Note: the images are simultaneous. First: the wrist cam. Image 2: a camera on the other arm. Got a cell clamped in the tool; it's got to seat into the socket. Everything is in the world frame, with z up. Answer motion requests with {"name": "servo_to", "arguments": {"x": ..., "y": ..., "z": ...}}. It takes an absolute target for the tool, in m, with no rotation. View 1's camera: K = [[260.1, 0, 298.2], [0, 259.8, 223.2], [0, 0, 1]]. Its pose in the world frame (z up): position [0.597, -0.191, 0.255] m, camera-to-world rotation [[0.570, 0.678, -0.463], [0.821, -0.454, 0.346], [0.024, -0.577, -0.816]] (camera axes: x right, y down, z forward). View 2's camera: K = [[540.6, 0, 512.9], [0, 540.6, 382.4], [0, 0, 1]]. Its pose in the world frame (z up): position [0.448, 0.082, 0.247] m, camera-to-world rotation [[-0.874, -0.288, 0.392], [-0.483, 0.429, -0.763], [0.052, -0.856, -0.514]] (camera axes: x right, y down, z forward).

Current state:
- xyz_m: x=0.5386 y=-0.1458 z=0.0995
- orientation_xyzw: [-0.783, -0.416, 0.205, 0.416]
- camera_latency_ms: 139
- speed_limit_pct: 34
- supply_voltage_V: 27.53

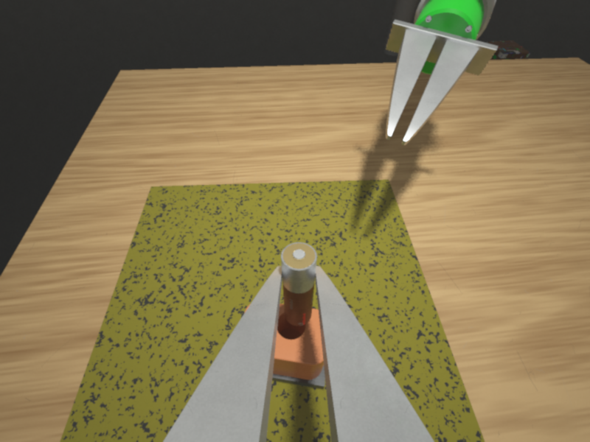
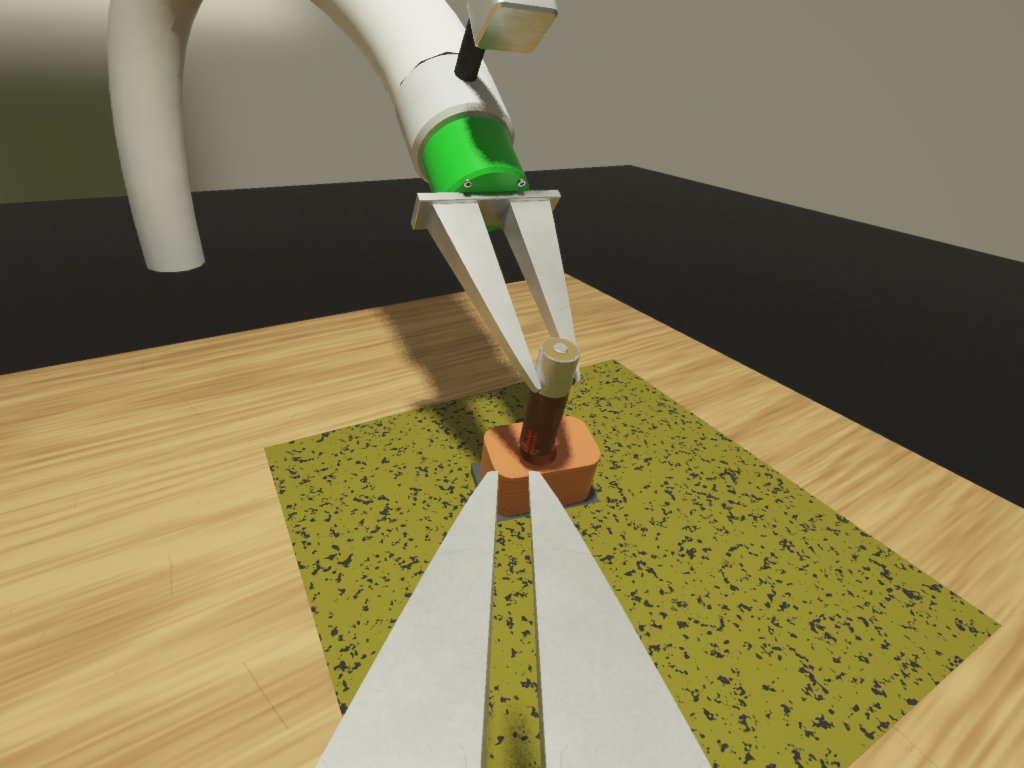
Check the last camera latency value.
139 ms
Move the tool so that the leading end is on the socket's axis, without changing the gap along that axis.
{"name": "servo_to", "arguments": {"x": 0.5387, "y": -0.1519, "z": 0.1003}}
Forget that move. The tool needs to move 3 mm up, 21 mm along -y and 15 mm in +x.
{"name": "servo_to", "arguments": {"x": 0.5536, "y": -0.1668, "z": 0.1025}}
